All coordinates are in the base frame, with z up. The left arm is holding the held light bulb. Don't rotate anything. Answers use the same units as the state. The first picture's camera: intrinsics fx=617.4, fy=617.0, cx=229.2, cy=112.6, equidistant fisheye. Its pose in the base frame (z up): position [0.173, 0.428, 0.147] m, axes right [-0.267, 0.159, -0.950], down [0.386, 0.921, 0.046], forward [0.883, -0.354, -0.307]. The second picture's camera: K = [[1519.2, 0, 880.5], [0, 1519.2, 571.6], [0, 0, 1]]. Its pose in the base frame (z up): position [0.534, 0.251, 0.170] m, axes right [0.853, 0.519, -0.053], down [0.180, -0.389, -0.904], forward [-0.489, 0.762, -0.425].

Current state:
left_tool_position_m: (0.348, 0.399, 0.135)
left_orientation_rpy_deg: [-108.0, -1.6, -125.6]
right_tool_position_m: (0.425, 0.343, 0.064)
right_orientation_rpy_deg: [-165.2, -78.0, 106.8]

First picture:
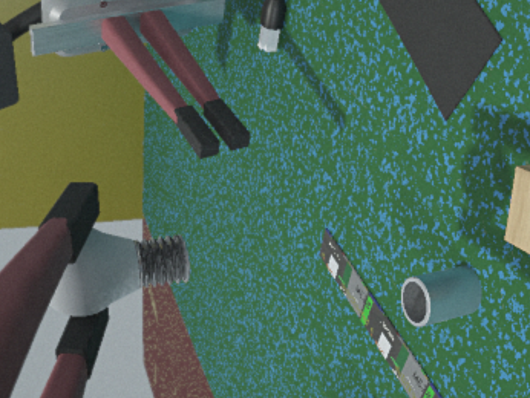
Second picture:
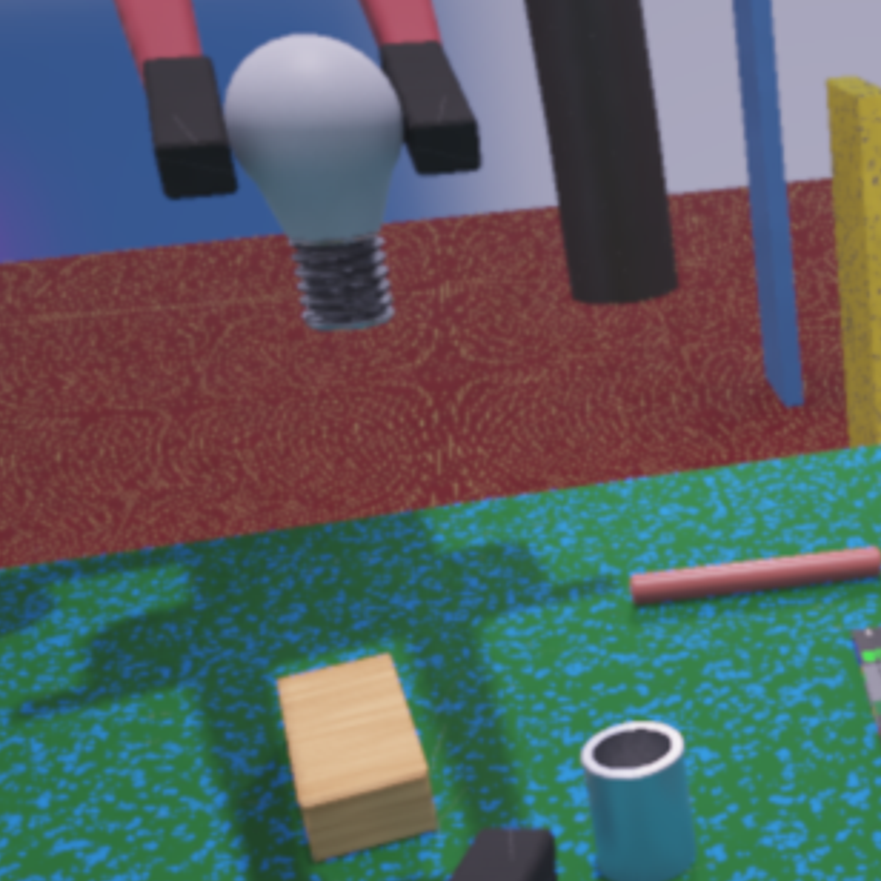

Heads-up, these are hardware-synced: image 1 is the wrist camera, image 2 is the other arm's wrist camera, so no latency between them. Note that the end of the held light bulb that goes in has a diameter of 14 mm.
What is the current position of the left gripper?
(0.348, 0.399, 0.135)
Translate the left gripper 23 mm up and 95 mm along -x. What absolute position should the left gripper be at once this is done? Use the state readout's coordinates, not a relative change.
(0.253, 0.399, 0.158)
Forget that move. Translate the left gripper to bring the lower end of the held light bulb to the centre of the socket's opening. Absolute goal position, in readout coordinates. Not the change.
(0.371, 0.423, 0.050)
